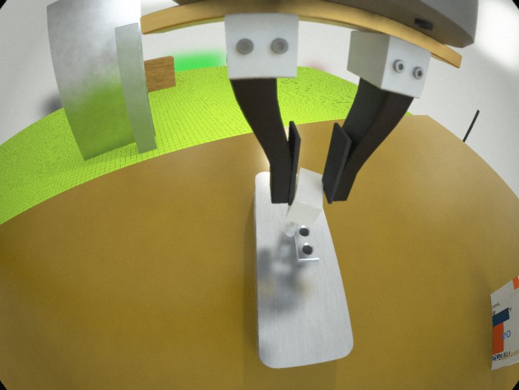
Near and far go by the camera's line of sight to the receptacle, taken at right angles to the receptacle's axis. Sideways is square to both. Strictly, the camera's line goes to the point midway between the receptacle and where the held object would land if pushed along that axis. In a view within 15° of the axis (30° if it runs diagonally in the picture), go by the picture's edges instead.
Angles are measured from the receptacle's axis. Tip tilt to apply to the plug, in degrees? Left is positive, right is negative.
-5°
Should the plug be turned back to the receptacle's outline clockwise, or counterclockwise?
counterclockwise
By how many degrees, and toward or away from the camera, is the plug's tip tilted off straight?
3 degrees, toward the camera.
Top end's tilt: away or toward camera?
away
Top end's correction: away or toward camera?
toward
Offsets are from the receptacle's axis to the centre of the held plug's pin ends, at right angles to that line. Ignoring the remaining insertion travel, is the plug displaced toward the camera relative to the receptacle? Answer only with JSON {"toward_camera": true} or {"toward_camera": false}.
{"toward_camera": false}
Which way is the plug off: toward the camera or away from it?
Away from the camera, 3.8 mm.
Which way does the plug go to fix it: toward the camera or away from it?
Toward the camera, 3.8 mm.
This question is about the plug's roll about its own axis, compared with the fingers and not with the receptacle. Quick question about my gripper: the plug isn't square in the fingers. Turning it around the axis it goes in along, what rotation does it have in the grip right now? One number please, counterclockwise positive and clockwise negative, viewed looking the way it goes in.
-17°
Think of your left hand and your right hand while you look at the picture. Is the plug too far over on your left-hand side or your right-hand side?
It's too far over on the left-hand side.
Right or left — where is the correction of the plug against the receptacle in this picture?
Right
